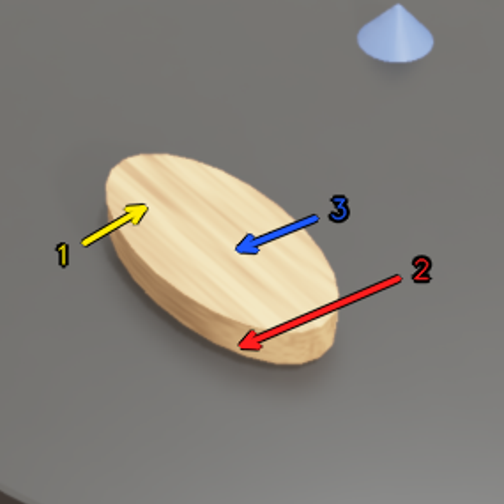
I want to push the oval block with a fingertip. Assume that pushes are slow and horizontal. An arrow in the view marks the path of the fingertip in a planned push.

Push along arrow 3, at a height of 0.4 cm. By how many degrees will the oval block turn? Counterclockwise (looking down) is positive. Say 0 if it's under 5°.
0
